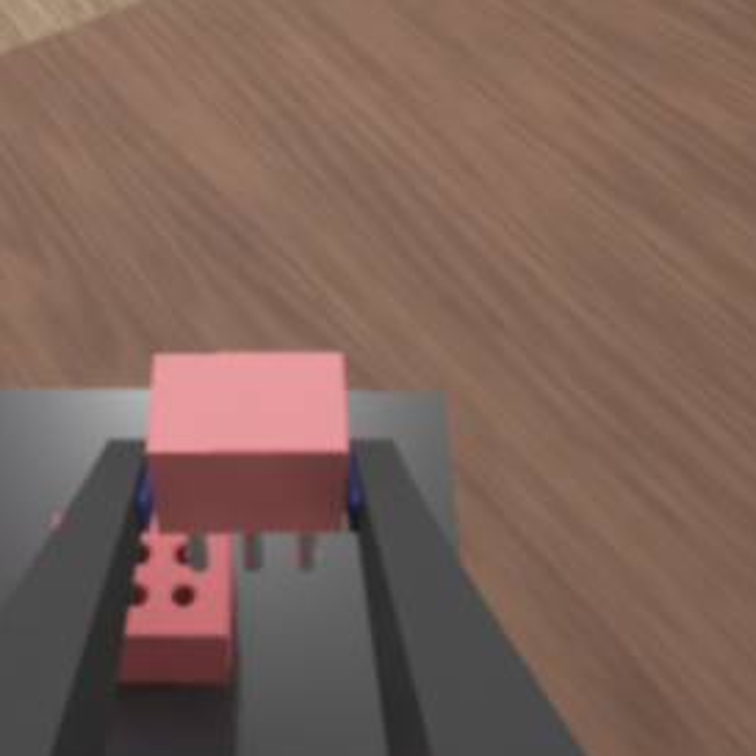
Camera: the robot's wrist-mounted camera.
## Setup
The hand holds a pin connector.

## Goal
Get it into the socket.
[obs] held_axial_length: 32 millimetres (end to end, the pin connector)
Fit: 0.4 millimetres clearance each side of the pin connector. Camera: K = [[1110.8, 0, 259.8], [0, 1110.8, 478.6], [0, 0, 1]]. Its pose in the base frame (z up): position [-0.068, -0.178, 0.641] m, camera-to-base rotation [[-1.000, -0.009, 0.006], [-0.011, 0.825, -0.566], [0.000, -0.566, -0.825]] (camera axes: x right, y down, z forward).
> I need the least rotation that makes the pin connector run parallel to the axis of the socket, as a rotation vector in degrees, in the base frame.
[-3, -1, 0]
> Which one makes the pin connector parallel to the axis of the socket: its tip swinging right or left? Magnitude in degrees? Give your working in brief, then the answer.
Tip at [253, 540]
30 mm back along its center line: [248, 410]
If it were straight, that would be at [251, 419]
The difference has a component of 2.4 px left
At about 7.75 px/mm, that's 2.4 / 7.75 = 0.3 mm
Its rear end leans asin(0.3 / 30) = 1° that way, so its tip points right
Answer: left, 1 degree
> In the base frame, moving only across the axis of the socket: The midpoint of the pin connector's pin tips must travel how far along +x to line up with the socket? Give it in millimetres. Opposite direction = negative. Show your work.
Move right ≈ -18.8 mm, along [-0.99, -0.13, 0.00]
Move farther from the camera ≈ 9.0 mm, along [0.13, -0.99, 0.00]
x: -18.8 × -0.99 + 9.0 × 0.13 = 19.8 mm
Answer: 19.8
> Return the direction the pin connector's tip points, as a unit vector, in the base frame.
[-0.02, 0.05, -1.00]
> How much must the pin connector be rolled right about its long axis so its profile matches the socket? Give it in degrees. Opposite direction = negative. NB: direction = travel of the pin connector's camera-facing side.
-1
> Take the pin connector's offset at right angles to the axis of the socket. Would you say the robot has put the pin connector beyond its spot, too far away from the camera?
No
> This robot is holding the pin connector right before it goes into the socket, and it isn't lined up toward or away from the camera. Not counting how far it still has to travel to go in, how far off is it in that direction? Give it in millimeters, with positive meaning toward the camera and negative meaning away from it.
+9.0 mm
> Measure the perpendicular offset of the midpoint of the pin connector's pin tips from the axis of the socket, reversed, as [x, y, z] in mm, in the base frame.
[19.9, -6.5, 0.0]
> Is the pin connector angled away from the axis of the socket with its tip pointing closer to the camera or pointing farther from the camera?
closer
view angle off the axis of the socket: 30 degrees
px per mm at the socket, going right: 5.9
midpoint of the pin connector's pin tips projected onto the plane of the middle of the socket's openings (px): [253, 609]
